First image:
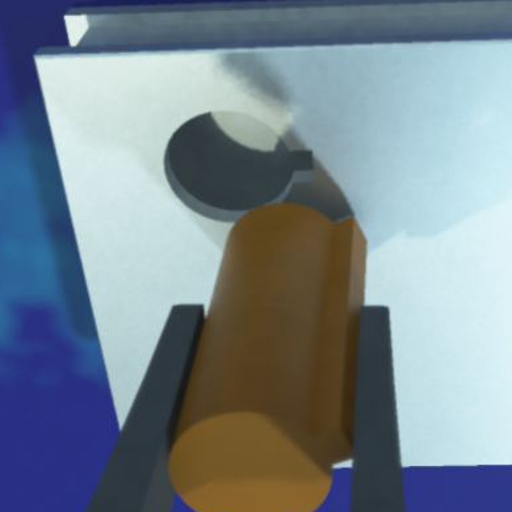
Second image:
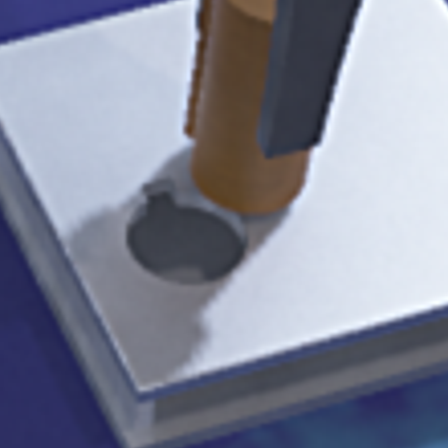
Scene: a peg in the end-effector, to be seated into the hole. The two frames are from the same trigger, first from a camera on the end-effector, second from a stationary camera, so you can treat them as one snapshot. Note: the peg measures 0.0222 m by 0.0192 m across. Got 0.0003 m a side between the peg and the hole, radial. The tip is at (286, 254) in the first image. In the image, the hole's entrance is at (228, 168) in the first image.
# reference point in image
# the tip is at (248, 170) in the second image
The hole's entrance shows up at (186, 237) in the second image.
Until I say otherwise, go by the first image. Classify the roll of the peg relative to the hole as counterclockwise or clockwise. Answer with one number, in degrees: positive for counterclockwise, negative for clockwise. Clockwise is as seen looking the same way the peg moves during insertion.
21
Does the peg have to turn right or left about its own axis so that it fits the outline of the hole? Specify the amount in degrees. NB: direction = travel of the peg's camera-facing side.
right, 21 degrees
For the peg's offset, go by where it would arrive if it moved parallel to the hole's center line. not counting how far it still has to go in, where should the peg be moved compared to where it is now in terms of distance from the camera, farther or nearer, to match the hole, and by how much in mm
nearer, 11.3 mm
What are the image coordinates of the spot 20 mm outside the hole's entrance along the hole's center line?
(206, 243)
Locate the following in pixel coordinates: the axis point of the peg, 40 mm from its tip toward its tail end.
(254, 446)
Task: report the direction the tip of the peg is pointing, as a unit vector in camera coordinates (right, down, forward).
[0.02, -0.49, 0.87]
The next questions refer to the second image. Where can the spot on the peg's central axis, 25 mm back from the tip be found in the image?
(267, 65)
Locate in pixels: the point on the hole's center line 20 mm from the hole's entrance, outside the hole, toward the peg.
(199, 156)
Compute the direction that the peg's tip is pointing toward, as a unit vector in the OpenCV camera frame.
[0.04, 0.64, 0.77]
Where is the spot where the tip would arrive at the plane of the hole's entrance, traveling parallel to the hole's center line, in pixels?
(246, 181)
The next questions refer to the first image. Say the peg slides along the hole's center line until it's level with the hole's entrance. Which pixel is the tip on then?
(288, 244)
